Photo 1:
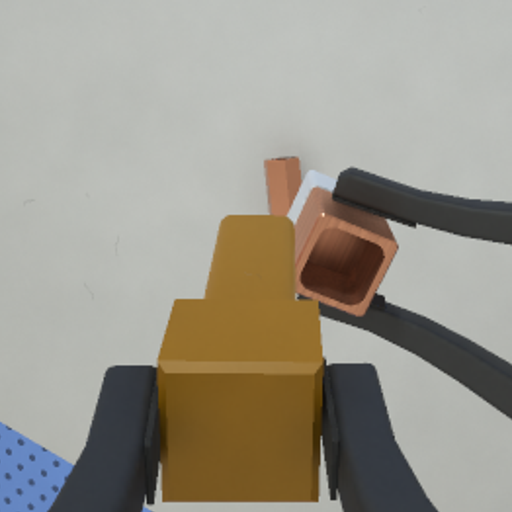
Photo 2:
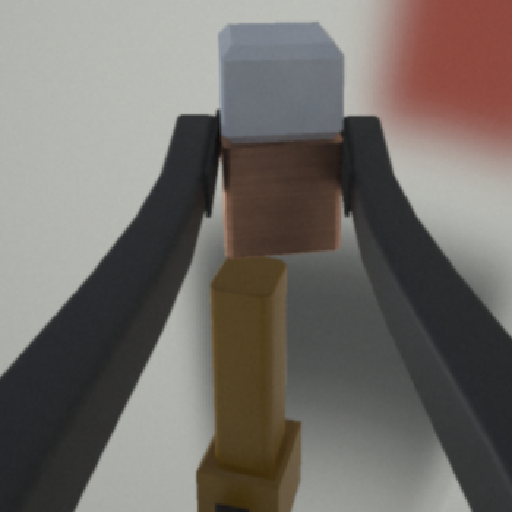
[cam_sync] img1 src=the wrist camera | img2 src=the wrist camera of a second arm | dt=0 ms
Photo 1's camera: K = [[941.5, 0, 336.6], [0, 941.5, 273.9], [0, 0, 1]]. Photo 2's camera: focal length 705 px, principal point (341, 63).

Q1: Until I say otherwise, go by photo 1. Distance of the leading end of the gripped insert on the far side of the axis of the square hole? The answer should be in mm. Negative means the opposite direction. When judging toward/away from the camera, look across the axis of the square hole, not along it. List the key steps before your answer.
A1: Photo 1: tip at (257, 249), square hole at (342, 267)
Photo 2: tip at (249, 272), square hole at (278, 227)
Let g be the gap along the axis, d the offset away from photo 1's camera, and s the offset to the right in photo 1
s ≈ -15.6 mm
In photo 1 it looks -7.2 mm out along the axis: 0.39 g + 0.92 d + 0.1 s = -7.2
In photo 2 it looks 8.9 mm out along the axis: 0.88 g + 0.23 d + 0.42 s = 8.9
Solving: g = 21.5 mm, d = -15.3 mm
Answer: -15.3
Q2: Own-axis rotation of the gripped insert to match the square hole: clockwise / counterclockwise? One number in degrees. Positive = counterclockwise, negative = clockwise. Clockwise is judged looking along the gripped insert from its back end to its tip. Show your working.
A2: Across its tip, its midline runs from (222, 249) to (291, 250)
Matched to the square hole, that would run from (225, 236) to (288, 262)
So it's rolled about 23° counterclockwise
Answer: -23
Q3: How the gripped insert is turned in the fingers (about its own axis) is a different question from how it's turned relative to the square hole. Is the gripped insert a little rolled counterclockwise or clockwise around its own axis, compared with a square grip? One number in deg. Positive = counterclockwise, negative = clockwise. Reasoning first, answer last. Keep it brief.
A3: Across its tip, its midline runs from (222, 249) to (291, 250)
Square in the fingers, that would run from (222, 249) to (291, 250)
So it's rolled about 0°
Answer: 0
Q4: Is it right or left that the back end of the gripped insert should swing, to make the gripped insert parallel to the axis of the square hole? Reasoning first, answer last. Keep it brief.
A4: Tip at (257, 249)
50 mm back along its center line: (245, 377)
If it were straight, that would be at (265, 384)
The difference has a component of 17.5 px left
At about 7.68 px/mm, that's 17.5 / 7.68 = 2.3 mm
Its back end leans asin(2.3 / 50) = 3° that way, so its tip points right
Answer: right
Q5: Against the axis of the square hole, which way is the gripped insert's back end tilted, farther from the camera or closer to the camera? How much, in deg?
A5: closer, 2°
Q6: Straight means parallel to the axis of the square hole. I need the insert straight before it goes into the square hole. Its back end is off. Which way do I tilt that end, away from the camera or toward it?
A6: Away from the camera.
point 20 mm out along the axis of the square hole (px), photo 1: (353, 306)
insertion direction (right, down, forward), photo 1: [-0.10, -0.38, 0.92]
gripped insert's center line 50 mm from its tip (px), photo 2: (251, 459)
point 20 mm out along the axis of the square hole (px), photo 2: (279, 329)
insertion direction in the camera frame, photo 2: [0.02, -0.96, -0.27]
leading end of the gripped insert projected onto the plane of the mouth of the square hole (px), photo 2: (247, 176)
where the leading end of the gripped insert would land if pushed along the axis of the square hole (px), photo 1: (254, 211)
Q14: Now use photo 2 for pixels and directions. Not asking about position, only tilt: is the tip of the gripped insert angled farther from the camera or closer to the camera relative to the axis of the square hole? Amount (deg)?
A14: closer, 3°
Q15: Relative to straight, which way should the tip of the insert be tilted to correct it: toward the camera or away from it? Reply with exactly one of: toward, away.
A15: away
